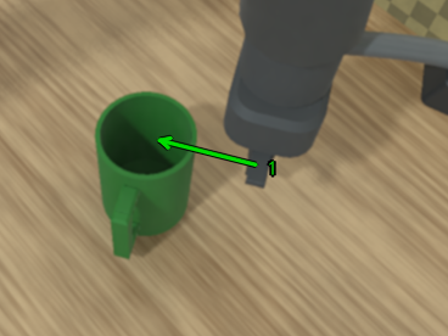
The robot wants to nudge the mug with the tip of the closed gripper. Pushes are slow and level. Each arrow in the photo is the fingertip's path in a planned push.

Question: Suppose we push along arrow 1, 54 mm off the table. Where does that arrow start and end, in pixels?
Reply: From (255, 164) to (160, 140)

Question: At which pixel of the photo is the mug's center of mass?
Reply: (142, 178)

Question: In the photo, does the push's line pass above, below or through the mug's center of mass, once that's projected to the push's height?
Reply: Above it

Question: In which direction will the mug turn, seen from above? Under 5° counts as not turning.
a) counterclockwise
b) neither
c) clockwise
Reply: a
